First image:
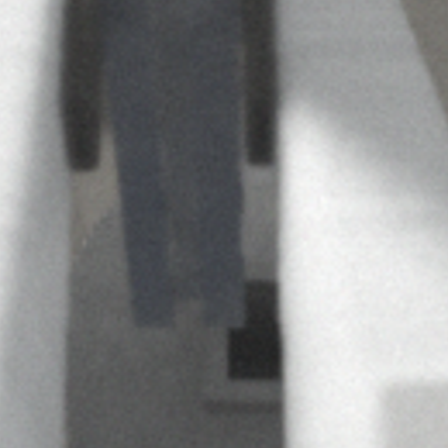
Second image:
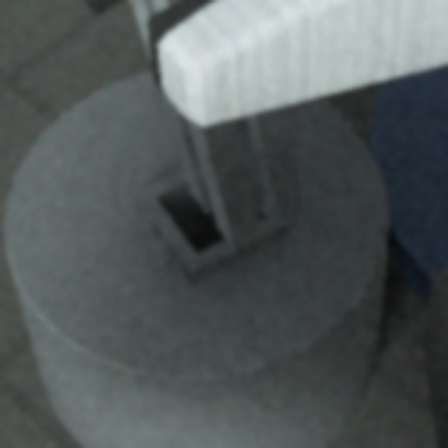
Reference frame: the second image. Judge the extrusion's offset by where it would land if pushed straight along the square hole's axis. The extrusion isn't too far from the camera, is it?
No, it isn't.
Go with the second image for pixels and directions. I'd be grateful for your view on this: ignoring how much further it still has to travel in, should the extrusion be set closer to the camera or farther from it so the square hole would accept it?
farther
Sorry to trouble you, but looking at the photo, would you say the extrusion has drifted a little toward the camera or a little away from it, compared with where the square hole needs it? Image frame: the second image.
toward
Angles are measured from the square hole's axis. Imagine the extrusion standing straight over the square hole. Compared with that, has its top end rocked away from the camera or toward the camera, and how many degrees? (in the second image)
Toward the camera, 5 degrees.
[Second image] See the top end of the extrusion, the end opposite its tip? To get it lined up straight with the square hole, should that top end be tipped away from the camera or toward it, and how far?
Away from the camera, 5 degrees.
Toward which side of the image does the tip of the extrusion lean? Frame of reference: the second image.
Right
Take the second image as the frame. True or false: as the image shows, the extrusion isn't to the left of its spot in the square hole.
True
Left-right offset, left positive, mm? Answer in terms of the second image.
-4.6 mm
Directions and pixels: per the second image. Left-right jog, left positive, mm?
4.6 mm
